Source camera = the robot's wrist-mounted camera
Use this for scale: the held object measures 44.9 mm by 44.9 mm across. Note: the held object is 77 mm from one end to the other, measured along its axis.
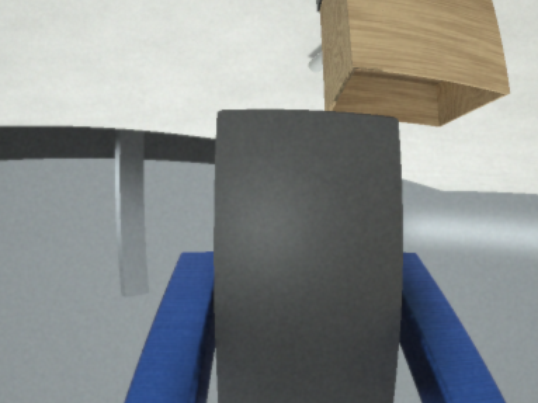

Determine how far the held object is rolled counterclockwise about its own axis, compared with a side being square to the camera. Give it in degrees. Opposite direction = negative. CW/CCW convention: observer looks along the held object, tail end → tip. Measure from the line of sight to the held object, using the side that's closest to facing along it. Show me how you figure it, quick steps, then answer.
Across its tip, its midline runs from (230, 137) to (370, 141)
Square to the camera, that would run from (231, 139) to (372, 139)
So it's rolled about 5° clockwise
Answer: -5
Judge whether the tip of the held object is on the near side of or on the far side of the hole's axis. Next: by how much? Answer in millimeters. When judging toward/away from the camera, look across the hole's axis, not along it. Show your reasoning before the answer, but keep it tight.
Tip at (301, 137), hole at (407, 103)
Gap along the axis ≈ 17.4 mm
Pushed straight in, it lands at (300, 85)
Its miss has a component of 19.6 px to the near side
Scale that way ≈ 1.0 px/mm
Offset = 19.6 / 1.0 = 19.6 mm
Answer: Near side, 19.6 mm
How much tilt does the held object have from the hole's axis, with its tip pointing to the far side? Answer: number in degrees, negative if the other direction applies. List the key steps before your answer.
Tip at (301, 137)
50 mm back along its center line: (301, 302)
If it were straight, that would be at (303, 299)
The difference has a component of 4.9 px to the near side
At about 0.95 px/mm, that's 4.9 / 0.95 = 5.2 mm
Its tail end leans asin(5.2 / 50) = 6° that way, so its tip points to the far side
Answer: 6
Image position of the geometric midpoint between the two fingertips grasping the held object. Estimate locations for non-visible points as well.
(301, 266)
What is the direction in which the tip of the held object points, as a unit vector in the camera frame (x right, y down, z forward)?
[0.00, -1.00, -0.09]
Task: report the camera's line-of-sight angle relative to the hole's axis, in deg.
71 degrees
